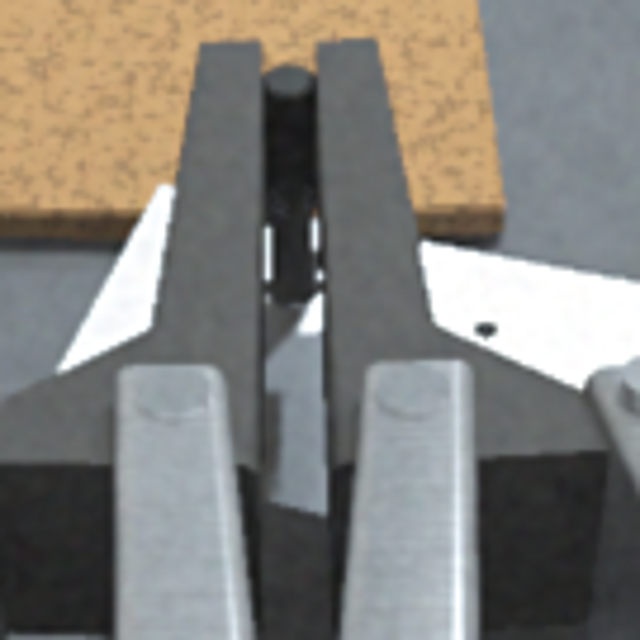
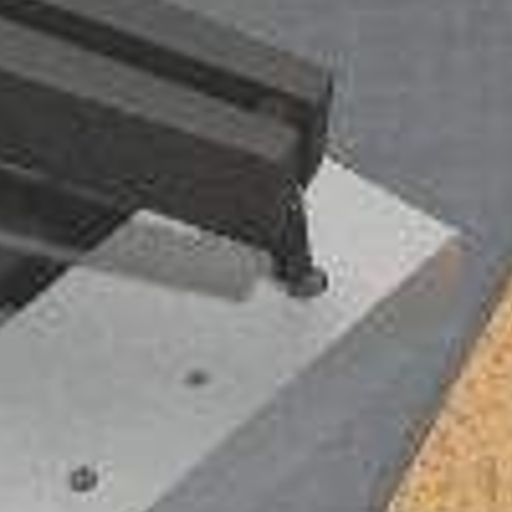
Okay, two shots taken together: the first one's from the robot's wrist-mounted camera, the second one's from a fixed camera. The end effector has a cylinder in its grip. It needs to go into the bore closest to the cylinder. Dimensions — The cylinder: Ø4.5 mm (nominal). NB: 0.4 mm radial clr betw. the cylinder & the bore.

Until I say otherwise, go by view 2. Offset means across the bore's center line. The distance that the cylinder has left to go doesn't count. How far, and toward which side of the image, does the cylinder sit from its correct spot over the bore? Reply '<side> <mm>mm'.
left 1.3mm
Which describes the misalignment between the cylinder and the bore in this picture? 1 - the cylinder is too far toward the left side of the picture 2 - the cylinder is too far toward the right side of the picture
1
